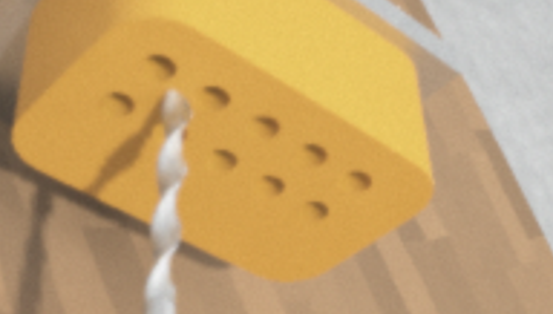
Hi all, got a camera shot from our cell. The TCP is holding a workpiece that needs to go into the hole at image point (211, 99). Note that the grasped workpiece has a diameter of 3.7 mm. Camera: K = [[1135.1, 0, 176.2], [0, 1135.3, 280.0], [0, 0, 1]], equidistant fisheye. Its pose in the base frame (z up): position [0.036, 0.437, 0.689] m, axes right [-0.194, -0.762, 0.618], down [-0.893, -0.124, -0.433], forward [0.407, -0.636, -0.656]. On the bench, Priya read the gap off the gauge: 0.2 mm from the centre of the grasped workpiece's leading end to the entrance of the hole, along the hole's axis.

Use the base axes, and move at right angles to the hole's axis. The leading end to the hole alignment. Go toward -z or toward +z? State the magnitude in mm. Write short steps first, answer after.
Move to the right ≈ 4.2 mm, along [-0.21, -0.76, 0.62]
Move away from the viewer ≈ 0.1 mm, along [-0.17, -0.60, -0.79]
z: 4.2 × 0.62 + 0.1 × -0.79 = 2.5 mm
=> 2.5 mm +z
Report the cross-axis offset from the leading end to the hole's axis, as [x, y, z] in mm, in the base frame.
[-0.9, -3.2, 2.5]
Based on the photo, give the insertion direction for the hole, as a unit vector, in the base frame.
[0.96, -0.27, 0.00]
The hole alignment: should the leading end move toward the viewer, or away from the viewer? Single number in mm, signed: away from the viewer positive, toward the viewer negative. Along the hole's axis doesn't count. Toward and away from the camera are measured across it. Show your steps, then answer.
Leading end at x=178, y=98, hole at x=211, y=99
Gap along the axis ≈ 0.2 mm
Pushed straight in, it lands at x=178, y=97
Its miss has a component of 0.8 px toward the viewer
Scale that way ≈ 5.49 px/mm
Offset = 0.8 / 5.49 = 0.1 mm
=> 0.1
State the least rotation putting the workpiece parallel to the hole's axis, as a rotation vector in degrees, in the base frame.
[1, 2, 1]
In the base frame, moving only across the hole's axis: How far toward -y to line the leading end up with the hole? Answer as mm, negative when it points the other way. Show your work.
Move to the right ≈ 4.2 mm, along [-0.21, -0.76, 0.62]
Move away from the viewer ≈ 0.1 mm, along [-0.17, -0.60, -0.79]
y: 4.2 × -0.76 + 0.1 × -0.6 = -3.3 mm
=> 3.3
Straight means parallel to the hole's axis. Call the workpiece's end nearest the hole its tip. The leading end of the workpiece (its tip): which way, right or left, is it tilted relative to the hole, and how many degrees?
Right, 3°
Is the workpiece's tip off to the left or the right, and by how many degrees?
The right, 3°
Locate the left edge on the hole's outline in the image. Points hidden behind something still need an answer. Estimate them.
x=193, y=98
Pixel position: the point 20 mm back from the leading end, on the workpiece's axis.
x=166, y=227
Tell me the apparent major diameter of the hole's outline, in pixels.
37
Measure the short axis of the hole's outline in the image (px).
25
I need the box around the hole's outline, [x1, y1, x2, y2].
[193, 86, 230, 111]
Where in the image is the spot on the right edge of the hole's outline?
x=230, y=99
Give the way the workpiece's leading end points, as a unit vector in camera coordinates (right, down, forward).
[0.07, -0.83, 0.55]
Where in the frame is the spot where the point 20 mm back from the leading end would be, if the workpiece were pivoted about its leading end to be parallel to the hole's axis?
x=174, y=225
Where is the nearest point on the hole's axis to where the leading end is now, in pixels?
x=211, y=100
